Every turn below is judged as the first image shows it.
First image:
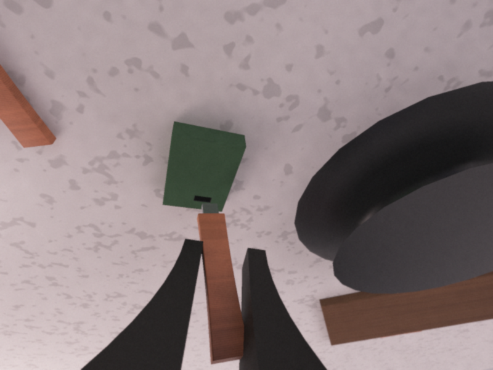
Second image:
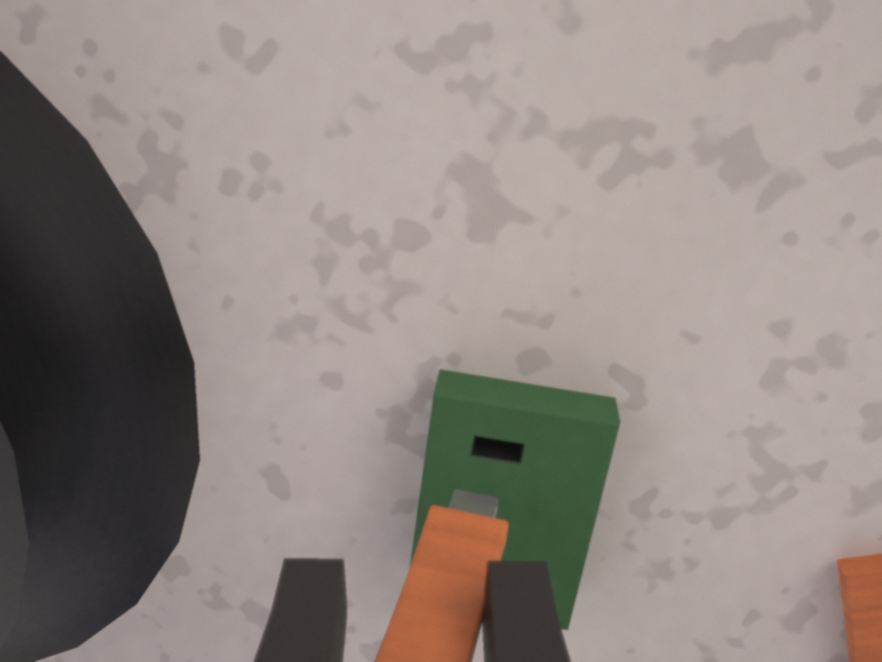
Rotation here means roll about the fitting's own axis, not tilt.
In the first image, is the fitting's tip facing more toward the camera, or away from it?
Away
